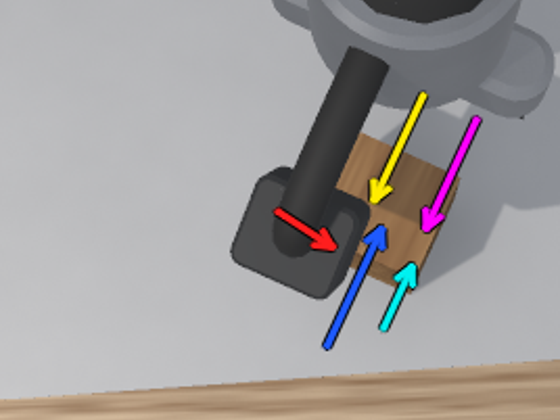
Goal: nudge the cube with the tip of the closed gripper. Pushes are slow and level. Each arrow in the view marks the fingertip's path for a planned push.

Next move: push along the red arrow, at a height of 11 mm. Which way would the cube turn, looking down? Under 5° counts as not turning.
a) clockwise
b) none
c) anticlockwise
c
